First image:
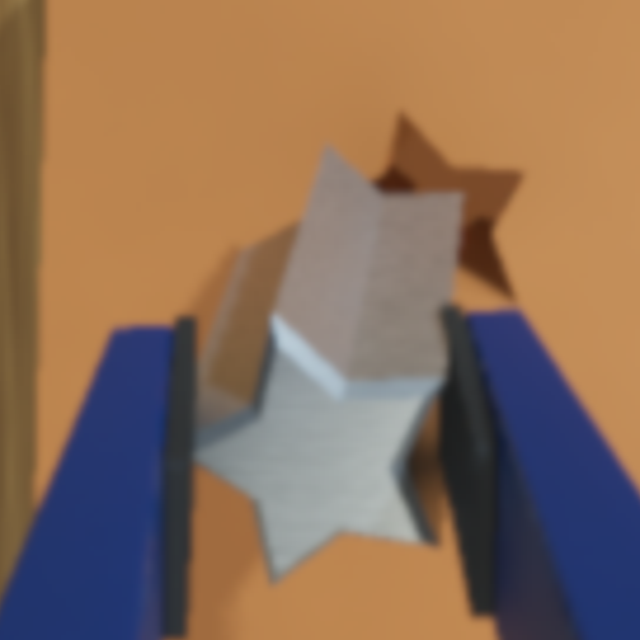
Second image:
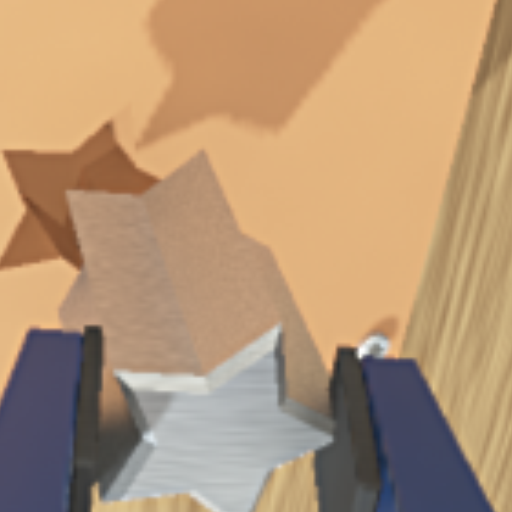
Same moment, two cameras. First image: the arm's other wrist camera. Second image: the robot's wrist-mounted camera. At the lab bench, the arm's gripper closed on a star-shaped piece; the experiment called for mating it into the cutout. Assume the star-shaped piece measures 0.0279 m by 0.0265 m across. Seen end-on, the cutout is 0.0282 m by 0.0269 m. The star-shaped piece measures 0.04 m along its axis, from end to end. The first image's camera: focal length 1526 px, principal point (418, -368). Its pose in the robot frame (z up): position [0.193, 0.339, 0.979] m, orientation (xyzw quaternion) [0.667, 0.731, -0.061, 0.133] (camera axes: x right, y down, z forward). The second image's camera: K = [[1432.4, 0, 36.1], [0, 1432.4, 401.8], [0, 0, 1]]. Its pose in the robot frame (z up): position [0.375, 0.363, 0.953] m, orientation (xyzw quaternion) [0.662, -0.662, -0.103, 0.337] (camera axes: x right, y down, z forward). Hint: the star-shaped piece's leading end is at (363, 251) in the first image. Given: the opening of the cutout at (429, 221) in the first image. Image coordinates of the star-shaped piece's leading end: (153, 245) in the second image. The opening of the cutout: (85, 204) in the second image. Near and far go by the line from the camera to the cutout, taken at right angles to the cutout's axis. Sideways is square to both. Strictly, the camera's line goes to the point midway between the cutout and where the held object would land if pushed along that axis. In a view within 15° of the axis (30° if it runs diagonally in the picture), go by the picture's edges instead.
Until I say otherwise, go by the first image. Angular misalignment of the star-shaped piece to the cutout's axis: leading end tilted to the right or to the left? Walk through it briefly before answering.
Leading end at (363, 251)
30 mm back along its center line: (330, 400)
If it were straight, that would be at (272, 391)
The difference has a component of 54.9 px to the right
At about 10.12 px/mm, that's 54.9 / 10.12 = 5.4 mm
Its rear end leans asin(5.4 / 30) = 10° that way, so its leading end points to the left
Answer: Left
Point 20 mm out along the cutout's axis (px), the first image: (382, 301)
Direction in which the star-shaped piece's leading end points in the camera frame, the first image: [0.07, -0.10, 0.99]
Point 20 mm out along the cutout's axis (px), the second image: (142, 285)
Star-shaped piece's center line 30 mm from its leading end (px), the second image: (202, 386)
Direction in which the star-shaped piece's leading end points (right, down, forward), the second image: [-0.11, -0.60, 0.79]
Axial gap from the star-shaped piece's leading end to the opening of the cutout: 10.8 mm
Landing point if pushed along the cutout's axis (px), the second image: (123, 203)
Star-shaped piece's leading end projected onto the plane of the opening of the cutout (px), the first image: (389, 210)
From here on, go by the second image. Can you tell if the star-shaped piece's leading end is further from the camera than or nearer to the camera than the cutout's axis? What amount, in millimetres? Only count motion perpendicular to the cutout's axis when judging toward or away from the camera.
Further, 3.5 mm
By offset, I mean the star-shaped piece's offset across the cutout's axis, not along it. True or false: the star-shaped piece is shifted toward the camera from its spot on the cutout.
False
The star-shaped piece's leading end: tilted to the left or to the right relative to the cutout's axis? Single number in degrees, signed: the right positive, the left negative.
9
